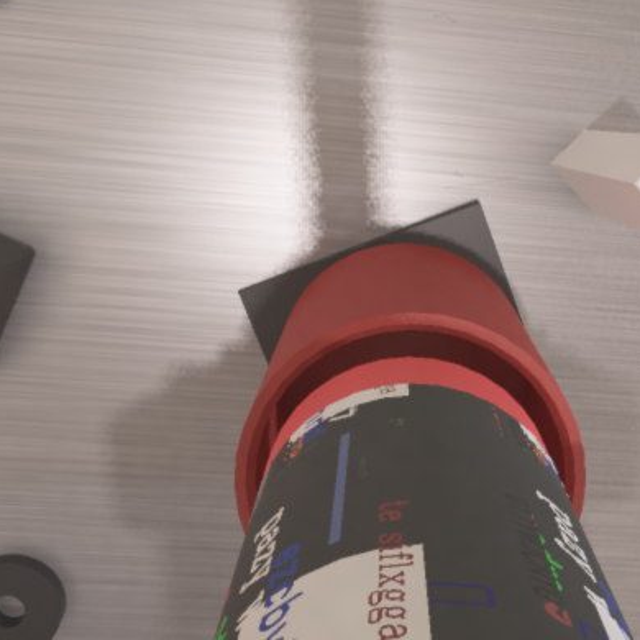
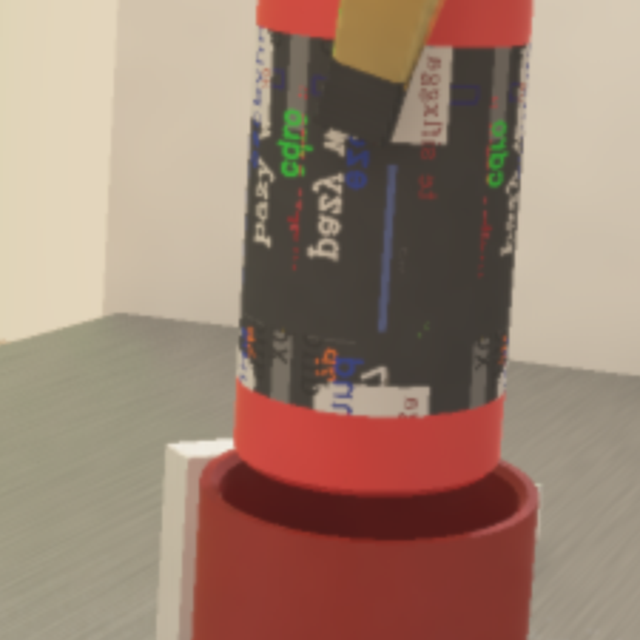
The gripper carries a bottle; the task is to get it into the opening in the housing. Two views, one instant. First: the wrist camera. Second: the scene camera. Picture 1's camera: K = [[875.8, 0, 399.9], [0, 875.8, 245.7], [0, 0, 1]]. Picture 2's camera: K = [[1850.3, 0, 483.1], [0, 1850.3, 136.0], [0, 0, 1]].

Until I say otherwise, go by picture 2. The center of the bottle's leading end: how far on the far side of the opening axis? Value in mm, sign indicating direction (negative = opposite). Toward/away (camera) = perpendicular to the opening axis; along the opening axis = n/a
0
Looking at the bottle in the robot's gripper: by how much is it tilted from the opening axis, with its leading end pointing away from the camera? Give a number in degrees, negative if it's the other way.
0
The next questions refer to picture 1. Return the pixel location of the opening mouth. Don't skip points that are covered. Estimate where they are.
[410, 483]
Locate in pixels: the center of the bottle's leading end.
[408, 492]
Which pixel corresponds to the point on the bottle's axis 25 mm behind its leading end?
[412, 548]
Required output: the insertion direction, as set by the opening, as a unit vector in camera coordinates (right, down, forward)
[-0.02, -0.18, 0.98]
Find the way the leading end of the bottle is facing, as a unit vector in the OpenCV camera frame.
[-0.02, -0.17, 0.98]
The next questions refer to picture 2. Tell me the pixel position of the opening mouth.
[370, 482]
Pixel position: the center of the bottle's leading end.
[366, 454]
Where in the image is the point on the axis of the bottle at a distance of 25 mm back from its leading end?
[373, 356]
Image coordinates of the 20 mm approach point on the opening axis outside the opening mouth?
[375, 404]
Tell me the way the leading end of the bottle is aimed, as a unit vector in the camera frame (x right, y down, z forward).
[-0.07, 0.99, 0.13]
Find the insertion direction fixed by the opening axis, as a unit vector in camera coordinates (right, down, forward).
[-0.07, 0.99, 0.14]
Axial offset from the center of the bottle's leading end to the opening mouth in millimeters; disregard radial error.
7 mm
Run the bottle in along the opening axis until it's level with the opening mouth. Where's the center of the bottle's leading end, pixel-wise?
[364, 482]
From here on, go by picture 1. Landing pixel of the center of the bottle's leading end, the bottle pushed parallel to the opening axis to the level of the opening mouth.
[407, 478]
